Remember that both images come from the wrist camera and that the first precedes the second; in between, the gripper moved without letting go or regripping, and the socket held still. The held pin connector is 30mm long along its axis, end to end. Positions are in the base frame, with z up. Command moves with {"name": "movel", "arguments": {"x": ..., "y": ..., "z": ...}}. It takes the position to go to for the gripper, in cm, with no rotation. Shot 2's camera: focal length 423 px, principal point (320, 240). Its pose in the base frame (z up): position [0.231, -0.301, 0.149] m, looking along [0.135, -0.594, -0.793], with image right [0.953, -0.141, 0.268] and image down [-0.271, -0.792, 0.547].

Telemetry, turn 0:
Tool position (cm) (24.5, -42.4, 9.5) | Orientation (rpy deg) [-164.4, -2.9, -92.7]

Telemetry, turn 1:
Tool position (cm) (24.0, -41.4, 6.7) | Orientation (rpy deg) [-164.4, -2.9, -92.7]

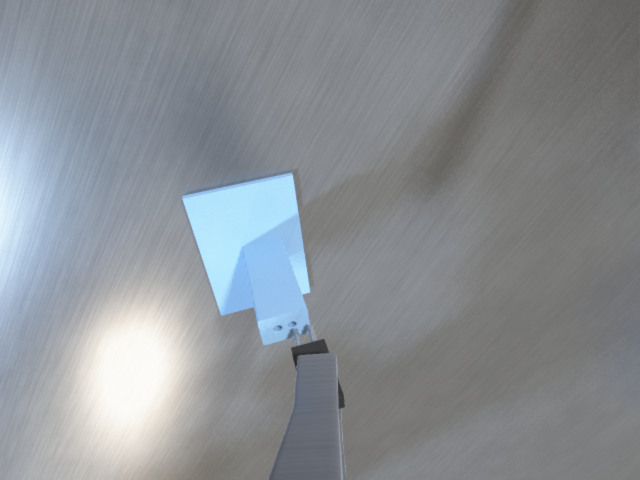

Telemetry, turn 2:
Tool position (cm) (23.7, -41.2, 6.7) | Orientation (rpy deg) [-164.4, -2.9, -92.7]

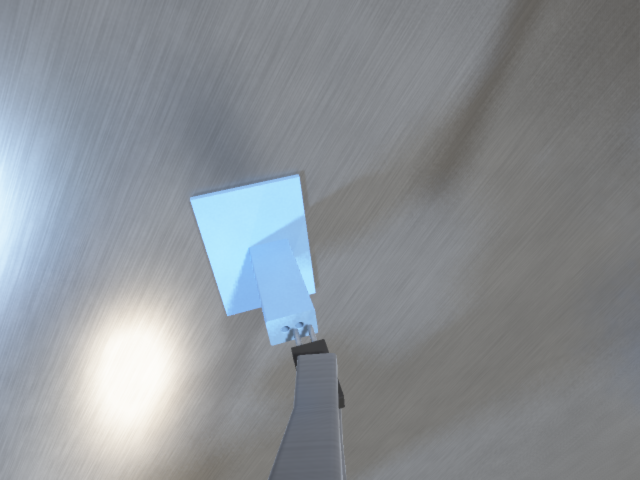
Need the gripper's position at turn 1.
(24.0, -41.4, 6.7)
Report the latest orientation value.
[-164.4, -2.9, -92.7]
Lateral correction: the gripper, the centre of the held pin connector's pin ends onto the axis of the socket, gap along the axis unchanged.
{"name": "movel", "arguments": {"x": 23.4, "y": -41.2, "z": 6.7}}
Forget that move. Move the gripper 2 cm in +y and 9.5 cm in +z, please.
{"name": "movel", "arguments": {"x": 23.7, "y": -39.2, "z": 16.2}}
